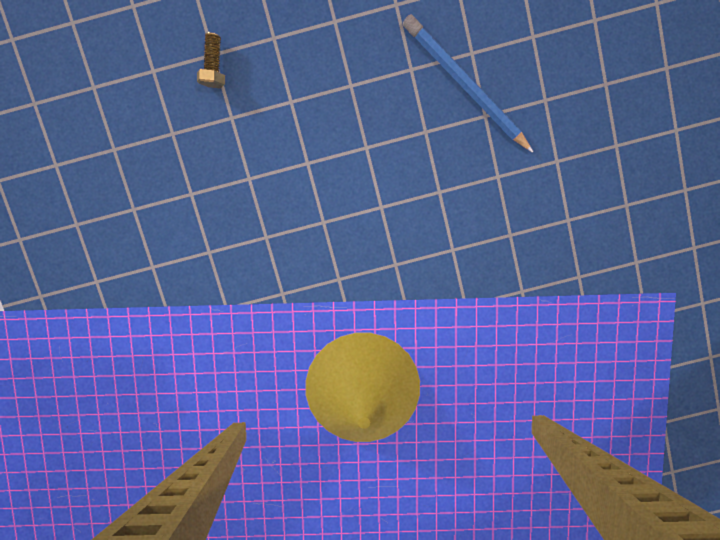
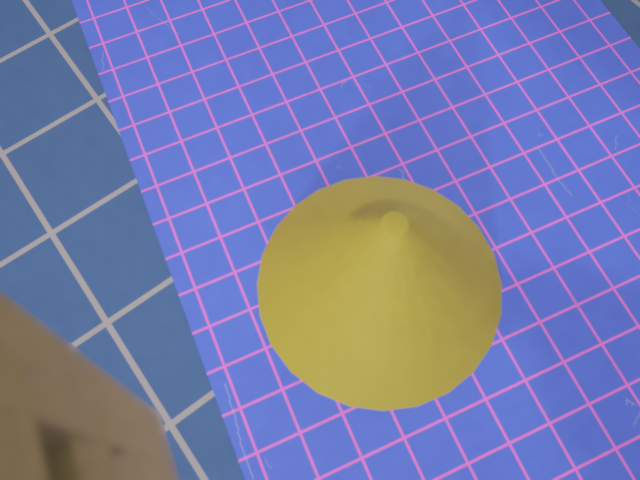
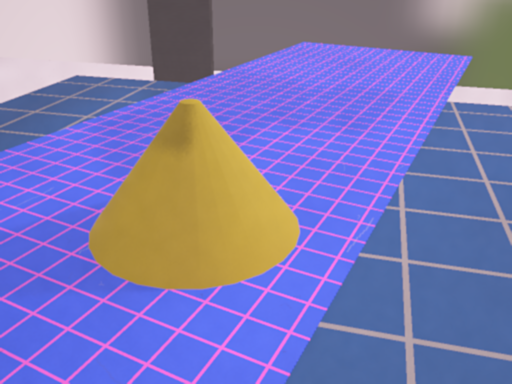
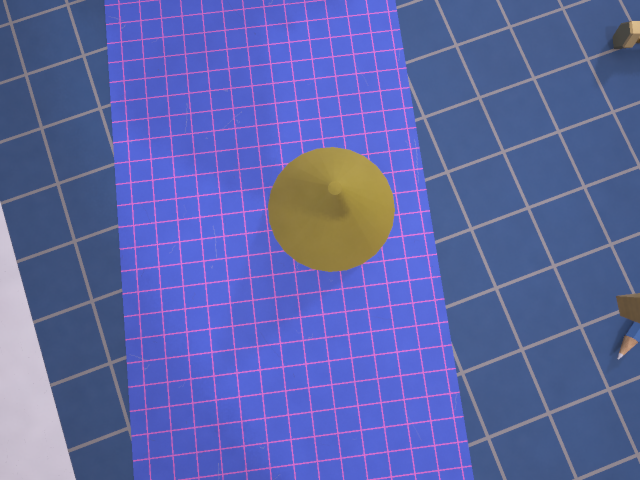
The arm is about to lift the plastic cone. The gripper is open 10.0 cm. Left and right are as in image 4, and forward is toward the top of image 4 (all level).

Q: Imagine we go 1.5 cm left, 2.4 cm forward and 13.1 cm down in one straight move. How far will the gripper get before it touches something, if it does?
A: All the way
